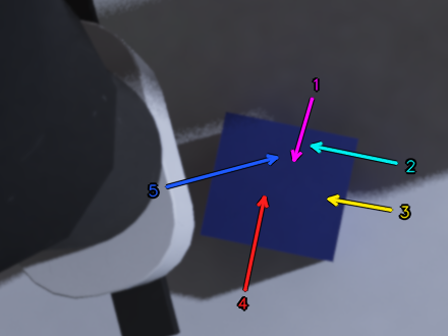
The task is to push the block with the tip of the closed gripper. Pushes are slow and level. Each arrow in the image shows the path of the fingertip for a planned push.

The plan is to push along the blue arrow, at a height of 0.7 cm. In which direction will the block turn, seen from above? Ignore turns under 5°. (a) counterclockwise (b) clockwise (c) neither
b
